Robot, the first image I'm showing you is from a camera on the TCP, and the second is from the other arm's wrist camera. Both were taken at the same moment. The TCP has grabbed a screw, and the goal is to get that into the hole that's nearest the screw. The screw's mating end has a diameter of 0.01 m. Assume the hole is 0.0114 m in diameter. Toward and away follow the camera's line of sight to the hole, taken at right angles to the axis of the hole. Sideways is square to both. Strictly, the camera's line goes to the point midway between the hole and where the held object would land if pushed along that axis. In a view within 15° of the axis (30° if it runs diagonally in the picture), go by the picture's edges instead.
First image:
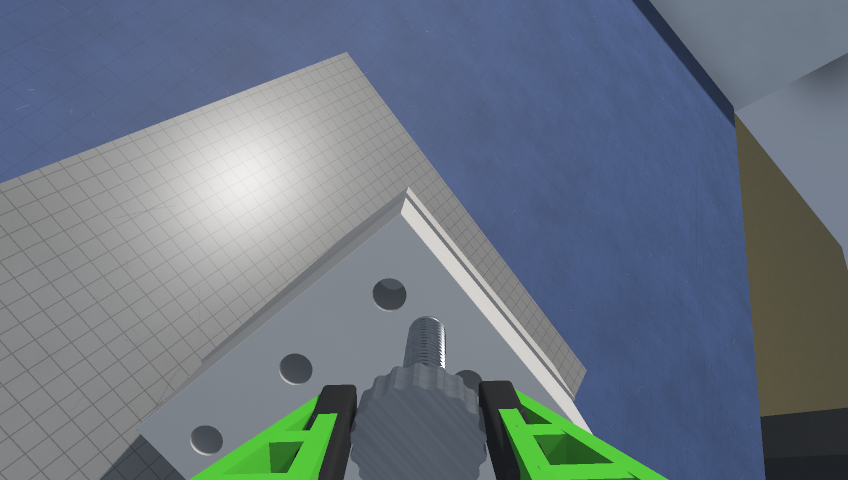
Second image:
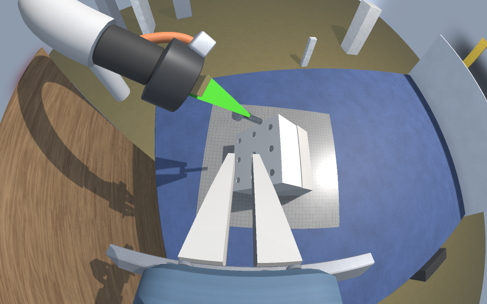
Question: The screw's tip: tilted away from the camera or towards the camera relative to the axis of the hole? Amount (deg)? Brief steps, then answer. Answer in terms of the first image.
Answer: Tip at x=427, y=332
30 mm back along its center line: x=422, y=393
If it were straight, that would be at x=429, y=383
The difference has a component of 11.0 px away from the camera
At about 4.56 px/mm, that's 11.0 / 4.56 = 2.4 mm
Its tail end leans asin(2.4 / 30) = 5° that way, so its tip points towards the camera
=> 5° towards

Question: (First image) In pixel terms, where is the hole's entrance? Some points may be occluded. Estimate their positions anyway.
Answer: x=389, y=294

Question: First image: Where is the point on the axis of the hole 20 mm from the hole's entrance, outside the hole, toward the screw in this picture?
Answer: x=385, y=313

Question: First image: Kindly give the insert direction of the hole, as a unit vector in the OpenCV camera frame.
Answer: [-0.01, -0.17, 0.99]

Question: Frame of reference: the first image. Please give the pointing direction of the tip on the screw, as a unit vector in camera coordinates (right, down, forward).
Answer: [0.04, -0.24, 0.97]

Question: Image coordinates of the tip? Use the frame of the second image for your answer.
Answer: x=260, y=121

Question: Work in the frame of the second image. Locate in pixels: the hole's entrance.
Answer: x=270, y=127

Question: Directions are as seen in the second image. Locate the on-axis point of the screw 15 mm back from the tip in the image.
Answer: x=253, y=118

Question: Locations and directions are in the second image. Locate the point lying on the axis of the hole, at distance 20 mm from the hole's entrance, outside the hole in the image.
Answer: x=262, y=122

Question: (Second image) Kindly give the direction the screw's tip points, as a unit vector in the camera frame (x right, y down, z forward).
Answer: [0.80, 0.21, 0.57]

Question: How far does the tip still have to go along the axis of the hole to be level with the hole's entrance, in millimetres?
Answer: 34.4 mm

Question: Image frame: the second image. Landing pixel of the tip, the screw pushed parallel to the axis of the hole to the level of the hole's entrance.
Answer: x=274, y=129

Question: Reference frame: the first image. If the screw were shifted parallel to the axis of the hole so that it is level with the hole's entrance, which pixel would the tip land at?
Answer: x=425, y=296

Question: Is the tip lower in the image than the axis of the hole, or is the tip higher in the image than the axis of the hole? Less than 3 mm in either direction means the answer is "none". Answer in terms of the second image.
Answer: none
